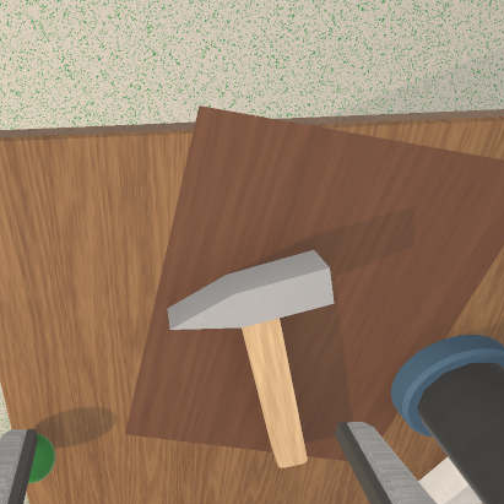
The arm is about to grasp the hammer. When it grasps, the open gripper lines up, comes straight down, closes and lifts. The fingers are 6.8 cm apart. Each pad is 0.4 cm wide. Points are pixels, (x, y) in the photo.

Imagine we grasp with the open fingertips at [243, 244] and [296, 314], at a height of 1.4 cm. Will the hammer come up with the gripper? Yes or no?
Yes
